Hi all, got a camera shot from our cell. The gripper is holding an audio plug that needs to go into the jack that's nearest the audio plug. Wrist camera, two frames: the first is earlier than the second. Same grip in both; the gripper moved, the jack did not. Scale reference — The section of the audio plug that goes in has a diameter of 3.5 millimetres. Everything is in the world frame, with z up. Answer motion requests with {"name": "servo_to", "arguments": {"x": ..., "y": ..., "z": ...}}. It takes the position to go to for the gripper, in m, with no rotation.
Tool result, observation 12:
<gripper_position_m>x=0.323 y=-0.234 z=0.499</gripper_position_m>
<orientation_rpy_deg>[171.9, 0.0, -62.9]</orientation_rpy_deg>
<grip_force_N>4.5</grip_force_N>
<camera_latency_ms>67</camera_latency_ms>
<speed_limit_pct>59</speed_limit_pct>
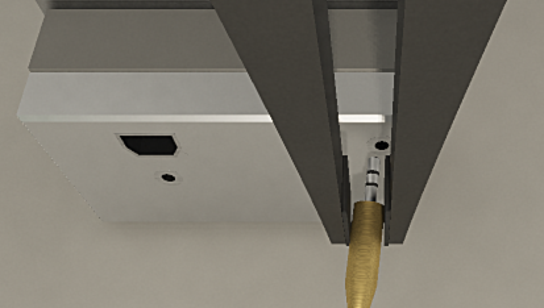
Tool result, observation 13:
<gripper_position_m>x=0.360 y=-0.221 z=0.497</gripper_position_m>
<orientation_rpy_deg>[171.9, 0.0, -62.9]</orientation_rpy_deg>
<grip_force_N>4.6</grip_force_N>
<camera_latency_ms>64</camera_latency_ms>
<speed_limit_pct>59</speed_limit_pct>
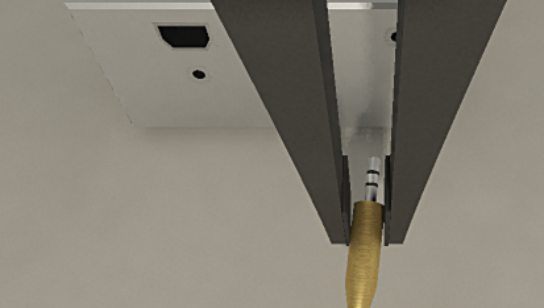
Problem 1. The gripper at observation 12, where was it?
x=0.323 y=-0.234 z=0.499
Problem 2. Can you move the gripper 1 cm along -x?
{"name": "servo_to", "arguments": {"x": 0.350, "y": -0.221, "z": 0.497}}
